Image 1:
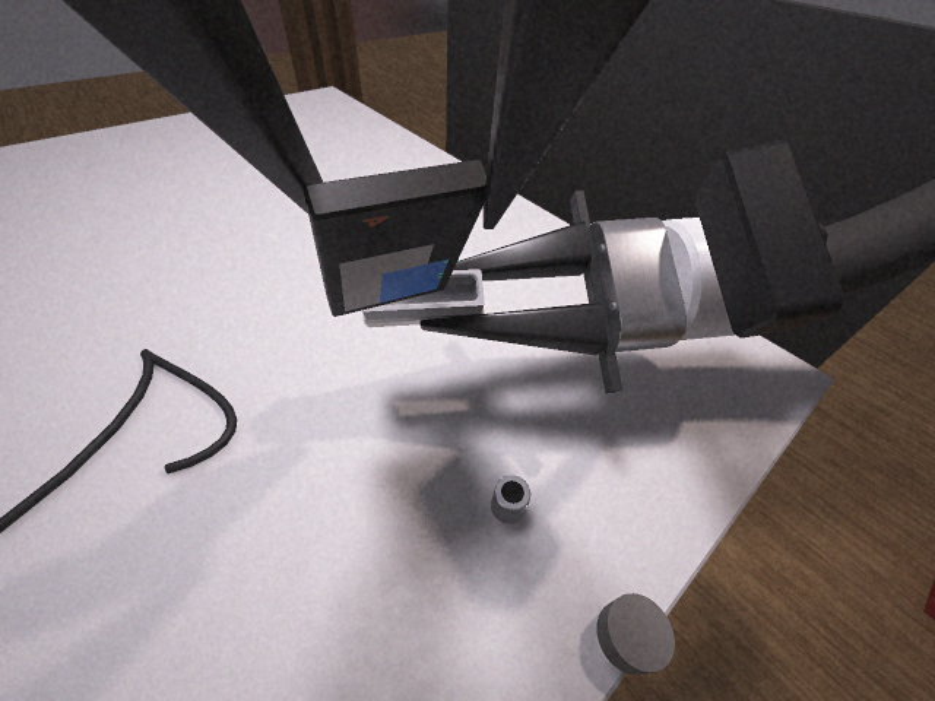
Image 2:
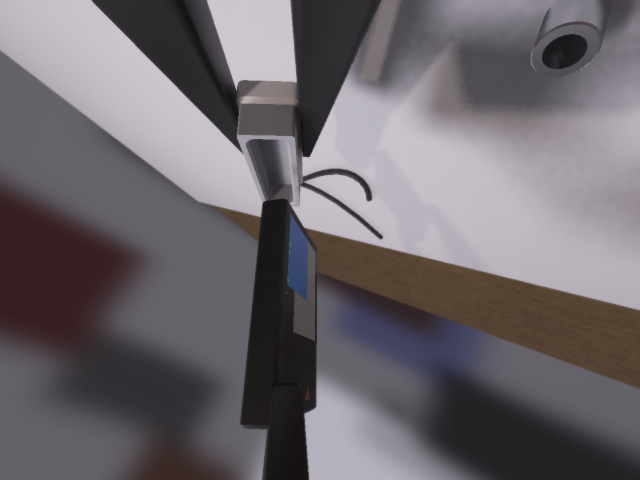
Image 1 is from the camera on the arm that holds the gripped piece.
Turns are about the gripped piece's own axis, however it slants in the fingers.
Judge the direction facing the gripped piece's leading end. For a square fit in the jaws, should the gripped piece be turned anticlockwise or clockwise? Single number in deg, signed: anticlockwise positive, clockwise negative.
21
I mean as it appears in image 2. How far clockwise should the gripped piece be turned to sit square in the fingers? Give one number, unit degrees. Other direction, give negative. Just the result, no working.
21
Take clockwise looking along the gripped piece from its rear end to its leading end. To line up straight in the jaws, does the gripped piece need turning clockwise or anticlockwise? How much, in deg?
21° clockwise
